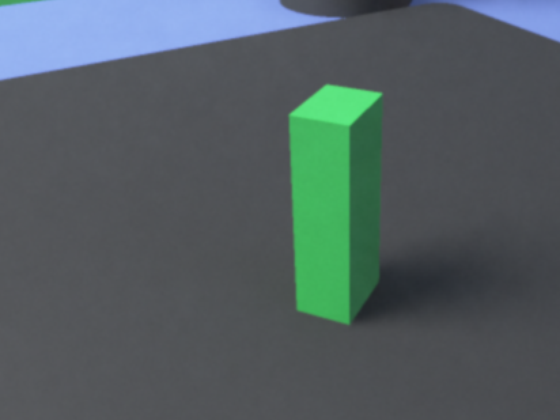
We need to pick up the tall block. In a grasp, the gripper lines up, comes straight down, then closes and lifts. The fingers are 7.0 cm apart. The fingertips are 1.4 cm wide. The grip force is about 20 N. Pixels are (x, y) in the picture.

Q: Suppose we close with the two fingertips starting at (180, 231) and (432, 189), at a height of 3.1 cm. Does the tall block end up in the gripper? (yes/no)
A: yes
